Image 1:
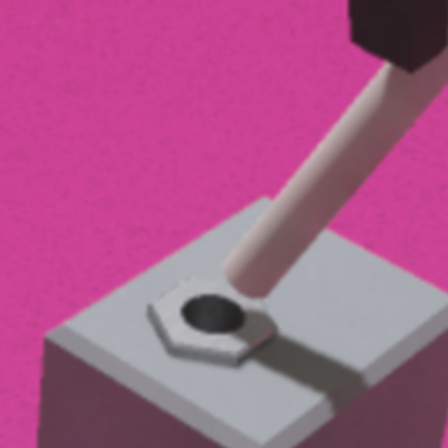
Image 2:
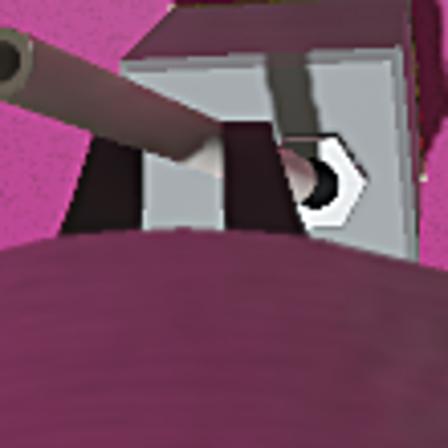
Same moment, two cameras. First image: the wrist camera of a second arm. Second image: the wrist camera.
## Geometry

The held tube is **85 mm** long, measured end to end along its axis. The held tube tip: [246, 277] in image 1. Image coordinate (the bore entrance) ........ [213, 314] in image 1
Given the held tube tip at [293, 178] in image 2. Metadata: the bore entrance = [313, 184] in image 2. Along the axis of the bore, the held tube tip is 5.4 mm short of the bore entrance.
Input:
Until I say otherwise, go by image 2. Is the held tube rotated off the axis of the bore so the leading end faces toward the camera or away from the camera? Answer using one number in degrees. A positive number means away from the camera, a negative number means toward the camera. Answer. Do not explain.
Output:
19

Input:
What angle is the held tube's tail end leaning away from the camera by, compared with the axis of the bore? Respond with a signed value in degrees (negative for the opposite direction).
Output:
-19

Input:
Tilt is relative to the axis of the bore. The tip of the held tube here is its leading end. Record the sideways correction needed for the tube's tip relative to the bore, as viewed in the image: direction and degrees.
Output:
Left, 17°

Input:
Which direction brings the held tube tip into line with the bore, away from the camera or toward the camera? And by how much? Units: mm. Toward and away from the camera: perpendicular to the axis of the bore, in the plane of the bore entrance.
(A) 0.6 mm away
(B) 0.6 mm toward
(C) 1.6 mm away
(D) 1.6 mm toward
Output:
C

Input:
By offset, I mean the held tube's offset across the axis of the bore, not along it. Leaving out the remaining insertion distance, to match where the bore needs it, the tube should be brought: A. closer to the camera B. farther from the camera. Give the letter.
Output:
B

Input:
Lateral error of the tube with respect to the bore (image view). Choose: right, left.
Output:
Left

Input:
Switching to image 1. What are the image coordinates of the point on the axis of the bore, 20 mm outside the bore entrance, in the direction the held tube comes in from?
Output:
[232, 166]

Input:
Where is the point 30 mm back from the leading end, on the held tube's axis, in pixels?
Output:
[396, 97]

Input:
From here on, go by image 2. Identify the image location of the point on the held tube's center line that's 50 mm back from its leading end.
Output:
[157, 124]

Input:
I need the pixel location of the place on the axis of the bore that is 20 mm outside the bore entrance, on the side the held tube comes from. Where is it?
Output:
[299, 231]

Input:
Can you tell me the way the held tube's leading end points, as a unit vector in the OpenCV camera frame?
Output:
[0.35, 0.31, 0.88]

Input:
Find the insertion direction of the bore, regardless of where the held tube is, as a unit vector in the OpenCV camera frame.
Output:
[0.17, -0.08, 0.98]

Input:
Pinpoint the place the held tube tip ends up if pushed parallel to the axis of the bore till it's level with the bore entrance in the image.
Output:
[297, 167]

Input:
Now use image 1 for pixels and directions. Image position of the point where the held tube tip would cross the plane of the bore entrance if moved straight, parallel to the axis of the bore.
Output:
[241, 316]

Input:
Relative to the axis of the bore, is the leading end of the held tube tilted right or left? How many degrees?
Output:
left, 25 degrees

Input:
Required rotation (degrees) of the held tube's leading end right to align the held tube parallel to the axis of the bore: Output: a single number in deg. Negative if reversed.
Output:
25
